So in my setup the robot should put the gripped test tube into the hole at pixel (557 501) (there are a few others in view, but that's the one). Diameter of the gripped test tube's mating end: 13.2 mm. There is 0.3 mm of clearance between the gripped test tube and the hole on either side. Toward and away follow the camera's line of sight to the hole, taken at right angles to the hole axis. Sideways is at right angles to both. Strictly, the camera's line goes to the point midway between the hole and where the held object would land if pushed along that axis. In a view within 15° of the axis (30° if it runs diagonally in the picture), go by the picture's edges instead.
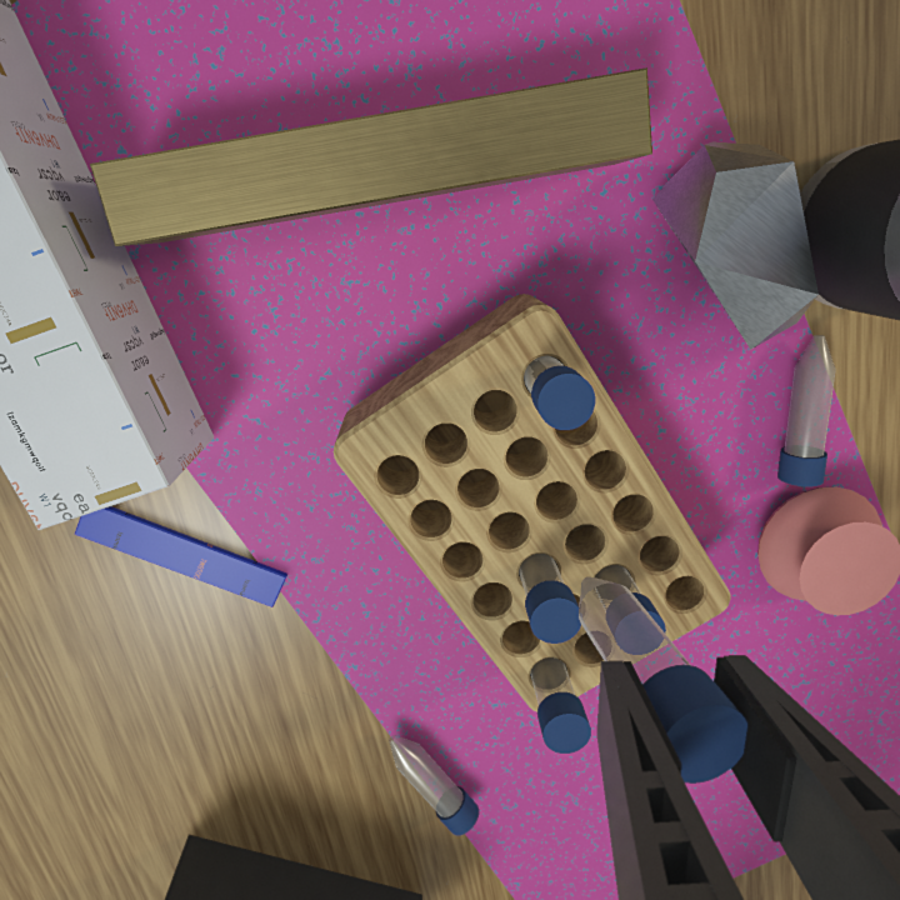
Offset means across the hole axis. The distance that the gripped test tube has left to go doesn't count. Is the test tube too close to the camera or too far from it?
Too close
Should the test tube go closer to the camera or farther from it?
Farther
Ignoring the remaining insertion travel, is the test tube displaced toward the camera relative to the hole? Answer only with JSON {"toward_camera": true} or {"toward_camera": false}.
{"toward_camera": true}
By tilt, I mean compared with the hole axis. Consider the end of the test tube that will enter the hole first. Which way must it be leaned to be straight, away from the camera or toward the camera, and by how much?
Away from the camera, 3°
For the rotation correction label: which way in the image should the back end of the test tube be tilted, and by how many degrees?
Left, 6°
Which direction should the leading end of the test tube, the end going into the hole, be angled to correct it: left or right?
right
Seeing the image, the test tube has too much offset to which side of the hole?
The left
